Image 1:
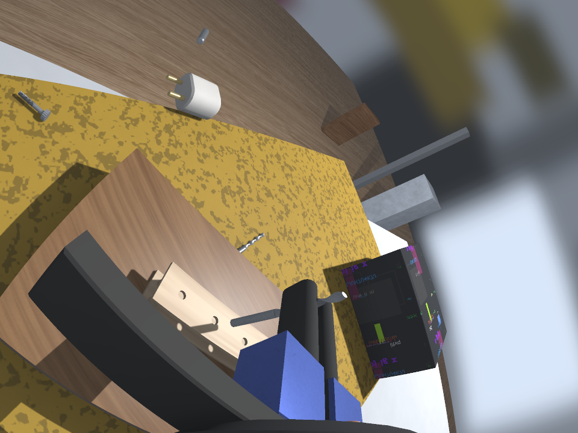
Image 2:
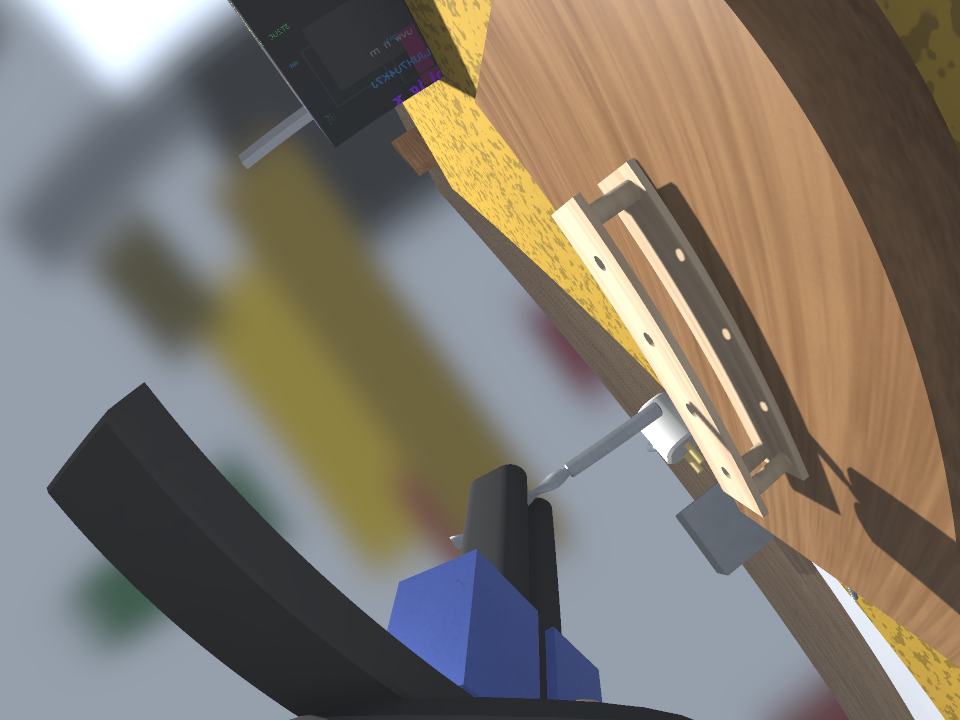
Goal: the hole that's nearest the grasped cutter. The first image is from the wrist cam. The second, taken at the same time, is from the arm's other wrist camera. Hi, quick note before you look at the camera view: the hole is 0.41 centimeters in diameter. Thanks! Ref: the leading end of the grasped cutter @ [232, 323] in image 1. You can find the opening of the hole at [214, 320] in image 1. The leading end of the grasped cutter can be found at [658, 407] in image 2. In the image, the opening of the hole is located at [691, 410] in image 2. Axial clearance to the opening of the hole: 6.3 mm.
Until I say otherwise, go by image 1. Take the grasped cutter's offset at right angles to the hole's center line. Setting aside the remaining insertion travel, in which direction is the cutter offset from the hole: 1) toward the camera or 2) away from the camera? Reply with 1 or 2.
2

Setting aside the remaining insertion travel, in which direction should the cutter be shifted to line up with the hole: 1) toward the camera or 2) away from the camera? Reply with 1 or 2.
1

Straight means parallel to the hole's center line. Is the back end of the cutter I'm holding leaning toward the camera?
No.

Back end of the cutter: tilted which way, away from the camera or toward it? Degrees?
Away from the camera, 2°
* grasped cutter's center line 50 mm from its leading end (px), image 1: [327, 299]
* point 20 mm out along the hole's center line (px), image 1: [244, 313]
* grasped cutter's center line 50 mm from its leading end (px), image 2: [480, 527]
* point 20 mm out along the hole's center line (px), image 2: [625, 462]
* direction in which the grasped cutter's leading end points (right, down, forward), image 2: [0.83, -0.56, -0.02]
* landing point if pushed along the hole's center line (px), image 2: [679, 391]
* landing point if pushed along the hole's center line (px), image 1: [223, 325]

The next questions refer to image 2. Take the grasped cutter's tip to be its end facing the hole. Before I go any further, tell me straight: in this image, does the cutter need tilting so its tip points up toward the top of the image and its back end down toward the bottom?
Yes

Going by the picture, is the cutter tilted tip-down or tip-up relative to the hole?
tip-down
